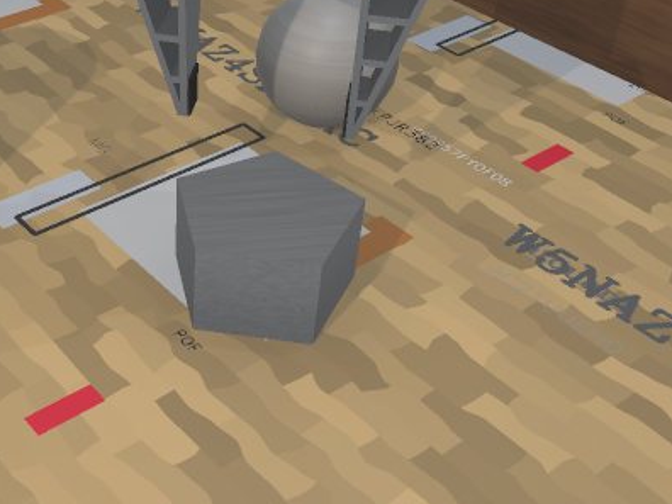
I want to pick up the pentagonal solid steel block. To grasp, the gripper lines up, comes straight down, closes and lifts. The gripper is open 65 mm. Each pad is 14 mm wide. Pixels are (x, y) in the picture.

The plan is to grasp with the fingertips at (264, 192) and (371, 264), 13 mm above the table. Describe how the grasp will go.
It slips out of the fingers as they lift.
